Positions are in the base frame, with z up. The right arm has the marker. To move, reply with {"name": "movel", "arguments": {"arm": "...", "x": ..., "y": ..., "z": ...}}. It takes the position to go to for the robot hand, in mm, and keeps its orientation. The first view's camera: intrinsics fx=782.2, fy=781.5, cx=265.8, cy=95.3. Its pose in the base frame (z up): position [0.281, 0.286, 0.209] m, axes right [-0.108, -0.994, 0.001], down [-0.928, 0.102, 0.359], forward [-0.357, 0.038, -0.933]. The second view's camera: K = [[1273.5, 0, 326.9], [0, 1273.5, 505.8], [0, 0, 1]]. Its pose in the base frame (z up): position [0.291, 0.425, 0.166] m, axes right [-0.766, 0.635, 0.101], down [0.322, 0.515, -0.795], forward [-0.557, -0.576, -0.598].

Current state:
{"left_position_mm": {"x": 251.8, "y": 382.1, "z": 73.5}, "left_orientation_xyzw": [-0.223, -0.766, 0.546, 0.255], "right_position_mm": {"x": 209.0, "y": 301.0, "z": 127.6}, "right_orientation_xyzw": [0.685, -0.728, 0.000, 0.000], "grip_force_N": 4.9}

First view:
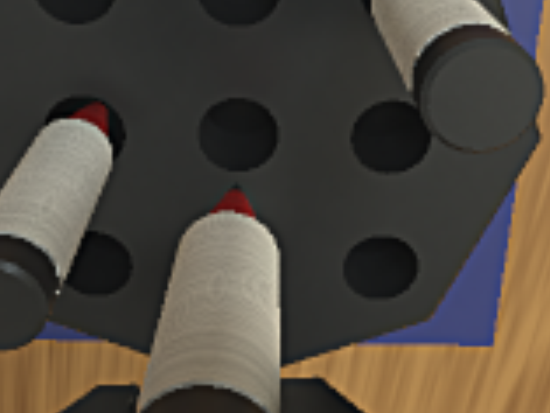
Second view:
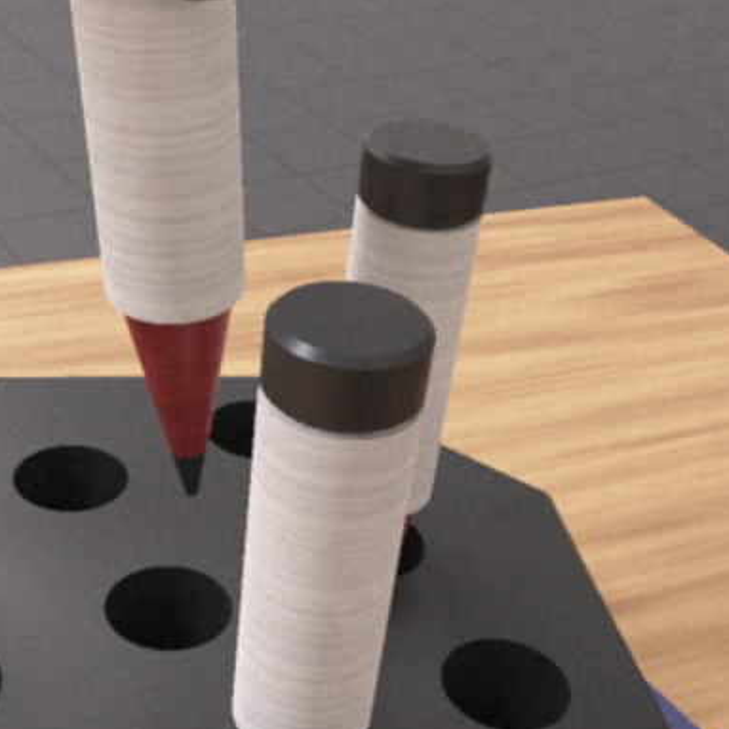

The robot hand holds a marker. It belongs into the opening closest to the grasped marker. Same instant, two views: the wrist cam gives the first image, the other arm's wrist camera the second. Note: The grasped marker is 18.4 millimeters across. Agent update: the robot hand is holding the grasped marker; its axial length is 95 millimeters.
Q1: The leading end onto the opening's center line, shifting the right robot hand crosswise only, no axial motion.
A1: {"name": "movel", "arguments": {"arm": "right", "x": 212.4, "y": 300.9, "z": 127.6}}
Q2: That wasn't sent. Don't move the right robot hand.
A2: {"name": "movel", "arguments": {"arm": "right", "x": 209.0, "y": 301.0, "z": 127.6}}
